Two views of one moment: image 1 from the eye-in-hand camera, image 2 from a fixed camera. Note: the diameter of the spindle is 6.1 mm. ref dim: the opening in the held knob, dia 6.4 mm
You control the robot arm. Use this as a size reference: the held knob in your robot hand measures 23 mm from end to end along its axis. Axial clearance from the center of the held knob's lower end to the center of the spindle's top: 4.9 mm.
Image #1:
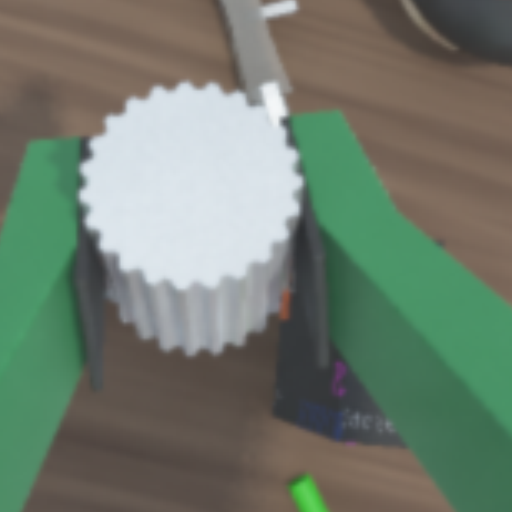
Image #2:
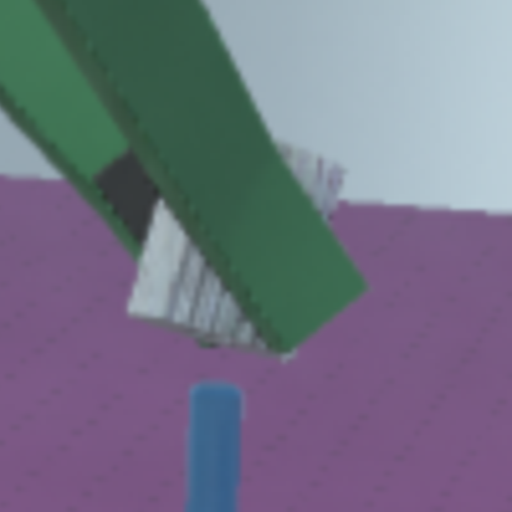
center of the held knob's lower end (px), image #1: [197, 262]
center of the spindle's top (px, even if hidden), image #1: [221, 261]
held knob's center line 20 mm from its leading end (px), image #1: [191, 192]
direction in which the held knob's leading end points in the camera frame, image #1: [0.02, 0.45, 0.89]
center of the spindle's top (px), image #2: [216, 385]
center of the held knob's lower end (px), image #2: [209, 337]
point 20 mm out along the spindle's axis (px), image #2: [222, 211]
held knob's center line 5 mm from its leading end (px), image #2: [221, 295]
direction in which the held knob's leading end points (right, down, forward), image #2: [-0.27, 0.96, -0.01]
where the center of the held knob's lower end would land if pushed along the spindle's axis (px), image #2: [208, 379]
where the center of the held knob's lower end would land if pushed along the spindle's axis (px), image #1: [189, 263]
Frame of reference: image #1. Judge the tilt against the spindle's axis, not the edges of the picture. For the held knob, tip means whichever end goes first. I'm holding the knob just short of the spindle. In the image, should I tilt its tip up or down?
Up
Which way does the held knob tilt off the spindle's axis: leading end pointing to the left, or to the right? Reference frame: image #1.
right
